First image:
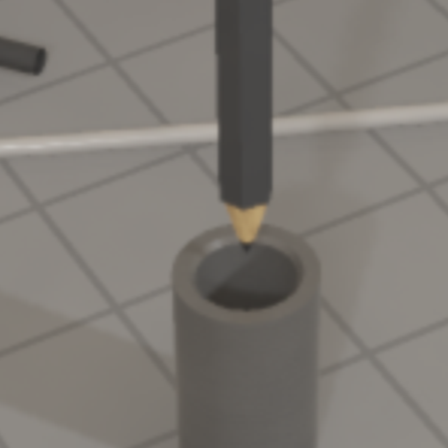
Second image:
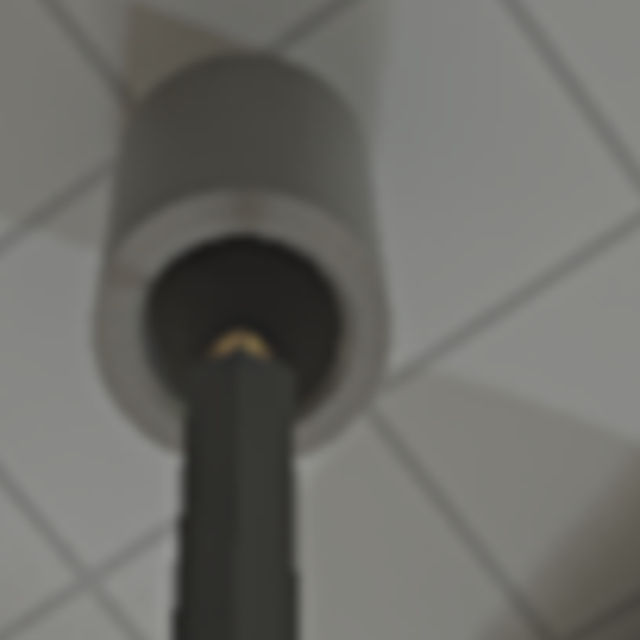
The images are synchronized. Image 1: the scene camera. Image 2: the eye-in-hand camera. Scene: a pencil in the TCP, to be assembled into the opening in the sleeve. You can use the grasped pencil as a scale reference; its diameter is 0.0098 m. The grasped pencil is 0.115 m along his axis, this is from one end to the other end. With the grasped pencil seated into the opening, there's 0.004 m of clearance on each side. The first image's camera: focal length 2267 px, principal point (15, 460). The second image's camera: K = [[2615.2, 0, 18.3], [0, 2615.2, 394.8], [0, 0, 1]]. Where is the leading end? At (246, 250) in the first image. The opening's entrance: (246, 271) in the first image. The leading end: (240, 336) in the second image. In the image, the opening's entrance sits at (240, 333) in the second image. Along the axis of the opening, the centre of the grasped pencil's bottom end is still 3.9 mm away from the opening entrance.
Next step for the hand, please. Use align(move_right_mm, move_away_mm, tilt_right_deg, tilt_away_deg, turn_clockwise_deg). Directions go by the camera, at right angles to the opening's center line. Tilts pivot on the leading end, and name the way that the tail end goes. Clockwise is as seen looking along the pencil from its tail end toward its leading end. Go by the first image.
align(-0.1, -1.2, 0, 0, 0)
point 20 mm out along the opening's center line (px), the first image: (245, 183)
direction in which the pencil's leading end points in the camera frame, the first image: [0.08, 0.68, 0.73]
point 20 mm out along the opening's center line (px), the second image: (239, 426)
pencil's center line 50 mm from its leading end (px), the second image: (235, 617)
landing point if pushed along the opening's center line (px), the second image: (240, 319)
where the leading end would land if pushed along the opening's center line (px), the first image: (246, 267)
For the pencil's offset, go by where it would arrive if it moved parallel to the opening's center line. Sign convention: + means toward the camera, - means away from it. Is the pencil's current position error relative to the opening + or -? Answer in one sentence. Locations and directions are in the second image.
The error is +.
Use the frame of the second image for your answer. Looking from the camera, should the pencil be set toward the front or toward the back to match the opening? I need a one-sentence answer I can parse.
It should be set toward the back.
